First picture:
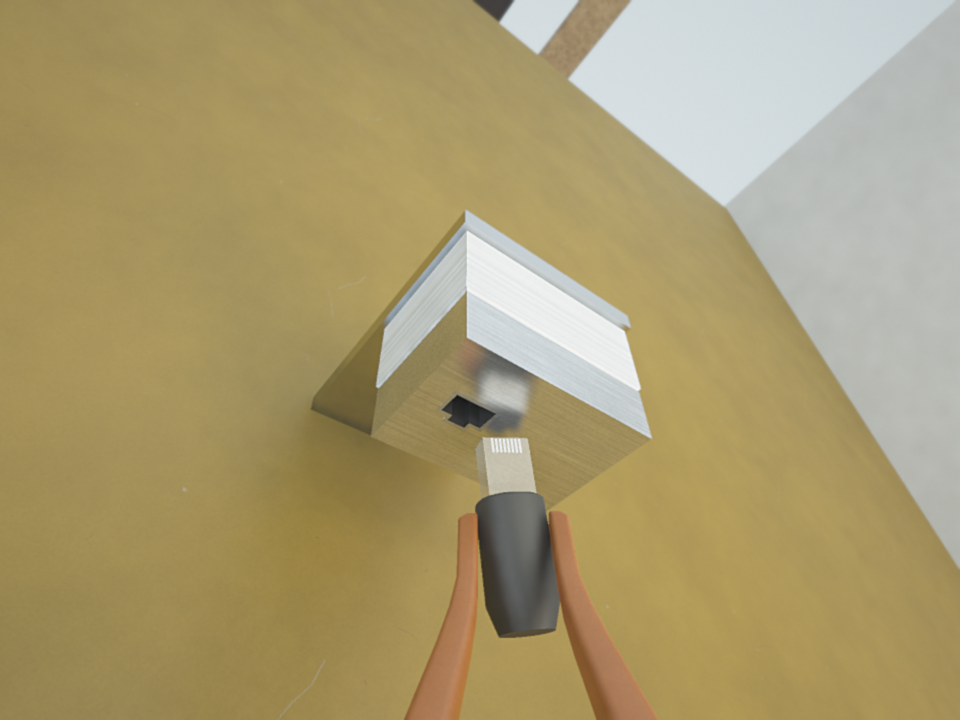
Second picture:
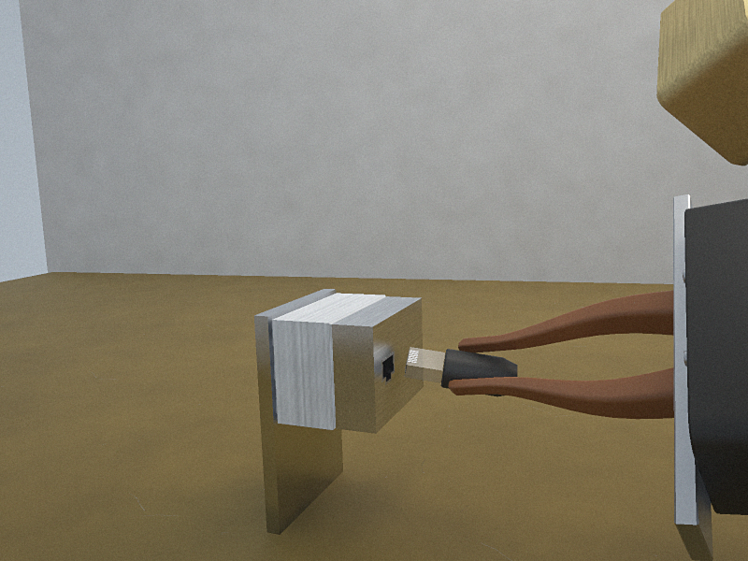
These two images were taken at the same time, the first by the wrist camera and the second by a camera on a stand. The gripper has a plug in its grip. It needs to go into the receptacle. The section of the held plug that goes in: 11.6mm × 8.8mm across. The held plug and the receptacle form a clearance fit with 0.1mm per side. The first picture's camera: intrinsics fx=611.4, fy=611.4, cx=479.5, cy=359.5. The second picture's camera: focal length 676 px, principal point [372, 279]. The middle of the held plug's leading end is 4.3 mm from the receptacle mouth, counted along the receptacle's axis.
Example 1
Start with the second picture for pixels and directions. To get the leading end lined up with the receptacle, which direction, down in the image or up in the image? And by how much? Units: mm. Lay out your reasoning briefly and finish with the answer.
Leading end at [407, 361], receptacle at [388, 366]
Gap along the axis ≈ 4.3 mm
Pushed straight in, it lands at [397, 361]
Its miss has a component of 6.2 px up in the image
Scale that way ≈ 2.5 px/mm
Offset = 6.2 / 2.5 = 2.5 mm
Final answer: Down, 2.5 mm
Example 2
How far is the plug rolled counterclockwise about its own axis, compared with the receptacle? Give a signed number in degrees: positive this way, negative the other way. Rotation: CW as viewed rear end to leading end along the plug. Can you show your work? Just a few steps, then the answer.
Across its leading end, its midline runs from [406, 370] to [407, 353]
Matched to the receptacle, that would run from [405, 372] to [408, 351]
So it's rolled about 22° counterclockwise
Final answer: 22
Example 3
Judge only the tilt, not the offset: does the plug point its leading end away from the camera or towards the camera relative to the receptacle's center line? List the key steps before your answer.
If it were straight, the plug would be seen about 71° from end-on
It's seen about 87° from end-on
Its rear end leans 87 - 71 = 16° away from the camera, so its leading end points towards the camera
Final answer: Towards
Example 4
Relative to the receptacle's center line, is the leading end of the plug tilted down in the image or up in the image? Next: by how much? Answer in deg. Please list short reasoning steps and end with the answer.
Leading end at [407, 361]
30 mm back along its center line: [480, 373]
If it were straight, that would be at [479, 367]
The difference has a component of 6.1 px down in the image
At about 2.54 px/mm, that's 6.1 / 2.54 = 2.4 mm
Its rear end leans asin(2.4 / 30) = 5° that way, so its leading end points up in the image
Final answer: Up, 5 deg
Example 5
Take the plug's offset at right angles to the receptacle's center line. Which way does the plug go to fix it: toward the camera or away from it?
Toward the camera, 10.2 mm.
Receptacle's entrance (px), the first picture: [468, 411]
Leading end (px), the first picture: [501, 442]
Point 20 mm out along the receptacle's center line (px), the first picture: [468, 479]
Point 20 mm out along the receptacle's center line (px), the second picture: [436, 370]
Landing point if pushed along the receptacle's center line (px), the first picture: [500, 429]
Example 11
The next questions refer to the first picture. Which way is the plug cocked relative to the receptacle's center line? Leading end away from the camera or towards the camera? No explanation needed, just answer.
Towards
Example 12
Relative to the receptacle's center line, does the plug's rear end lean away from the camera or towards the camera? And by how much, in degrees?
Away, 16 deg
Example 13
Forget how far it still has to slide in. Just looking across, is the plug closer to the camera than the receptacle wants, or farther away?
farther away
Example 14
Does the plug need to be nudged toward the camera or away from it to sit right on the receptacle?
Toward it
